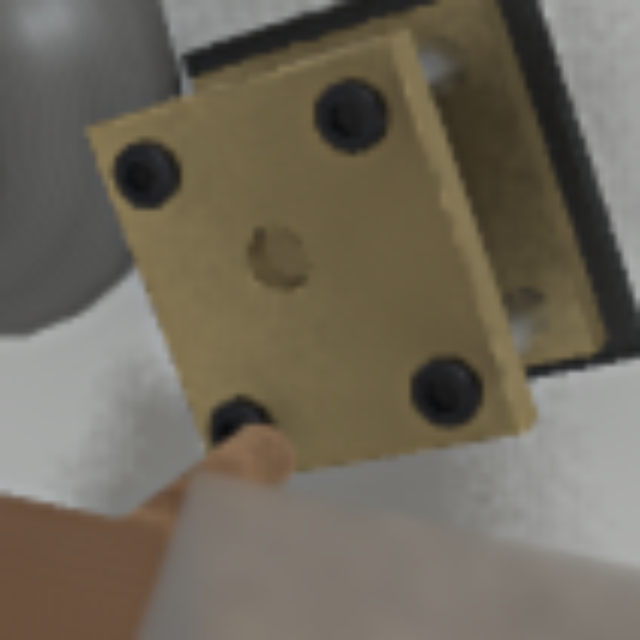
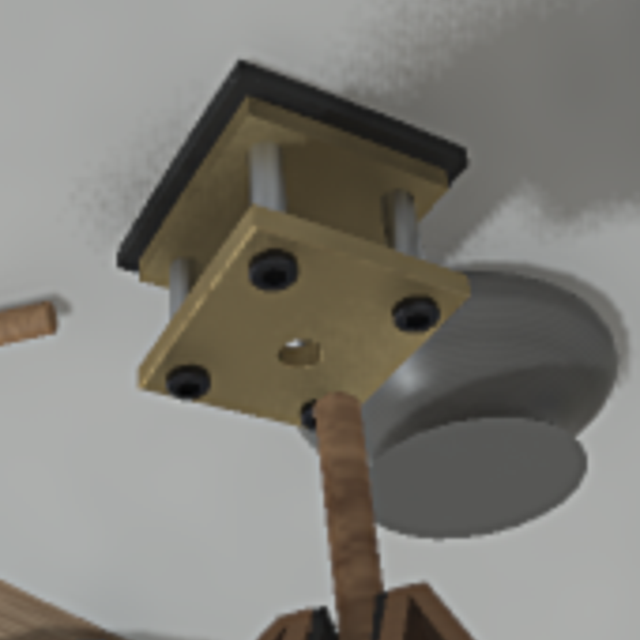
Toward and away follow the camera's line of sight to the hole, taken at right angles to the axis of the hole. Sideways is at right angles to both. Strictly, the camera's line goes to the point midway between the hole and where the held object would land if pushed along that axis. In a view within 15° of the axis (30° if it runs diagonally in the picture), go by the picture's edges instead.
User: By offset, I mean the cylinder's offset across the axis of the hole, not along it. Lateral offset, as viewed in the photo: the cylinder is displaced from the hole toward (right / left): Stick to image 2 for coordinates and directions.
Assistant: Right

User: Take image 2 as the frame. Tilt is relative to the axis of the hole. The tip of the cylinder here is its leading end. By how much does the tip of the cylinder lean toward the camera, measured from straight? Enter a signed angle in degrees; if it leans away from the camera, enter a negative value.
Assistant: 2°

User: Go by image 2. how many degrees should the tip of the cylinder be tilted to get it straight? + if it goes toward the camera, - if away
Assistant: -2°

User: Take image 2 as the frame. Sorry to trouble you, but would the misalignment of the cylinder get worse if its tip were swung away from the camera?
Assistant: No

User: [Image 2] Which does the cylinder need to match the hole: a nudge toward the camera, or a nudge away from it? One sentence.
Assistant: It needs a nudge away from the camera.

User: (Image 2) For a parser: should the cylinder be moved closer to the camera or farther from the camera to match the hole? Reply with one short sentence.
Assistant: It should be moved farther from the camera.

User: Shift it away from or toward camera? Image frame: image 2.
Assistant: Away
